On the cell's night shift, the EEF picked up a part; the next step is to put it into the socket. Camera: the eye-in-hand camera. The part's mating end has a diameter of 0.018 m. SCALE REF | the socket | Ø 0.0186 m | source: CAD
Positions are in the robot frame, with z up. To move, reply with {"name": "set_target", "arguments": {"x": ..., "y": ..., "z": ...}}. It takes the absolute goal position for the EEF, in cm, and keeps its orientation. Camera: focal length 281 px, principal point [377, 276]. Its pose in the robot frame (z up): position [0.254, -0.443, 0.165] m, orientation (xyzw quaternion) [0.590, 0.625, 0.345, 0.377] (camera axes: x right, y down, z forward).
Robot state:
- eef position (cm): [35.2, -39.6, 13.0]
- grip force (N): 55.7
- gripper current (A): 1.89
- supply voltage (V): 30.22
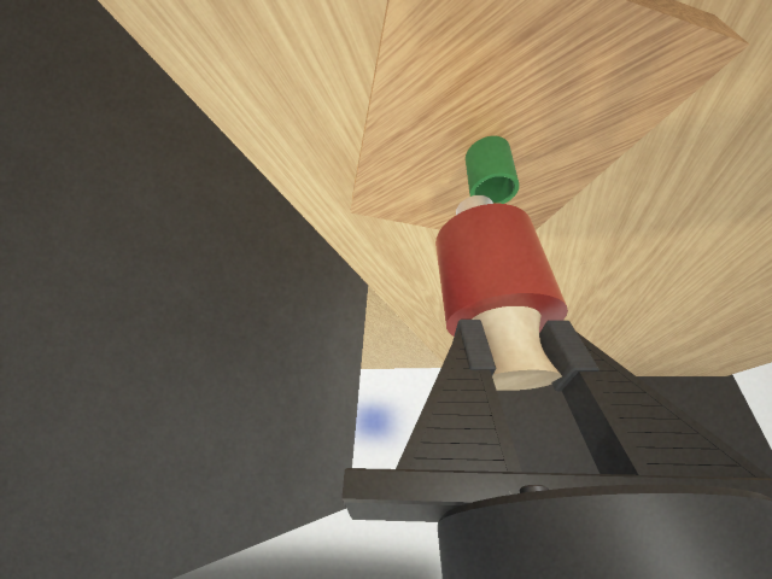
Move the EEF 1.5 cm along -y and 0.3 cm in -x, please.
{"name": "set_target", "arguments": {"x": 34.9, "y": -41.1, "z": 13.0}}
